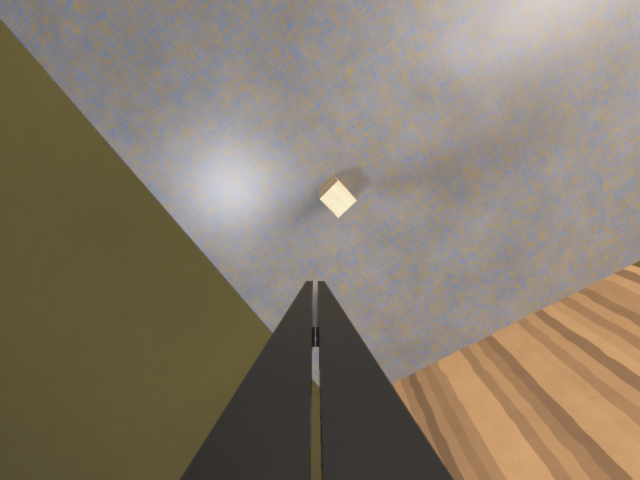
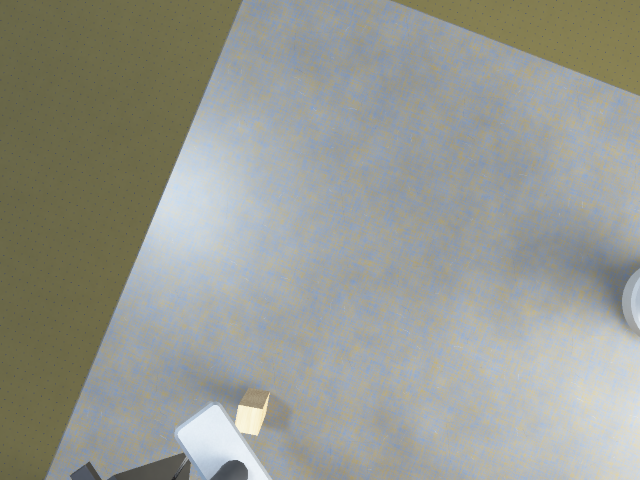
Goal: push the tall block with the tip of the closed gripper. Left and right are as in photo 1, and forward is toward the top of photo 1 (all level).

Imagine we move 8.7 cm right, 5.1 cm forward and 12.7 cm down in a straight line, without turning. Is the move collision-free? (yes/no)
yes
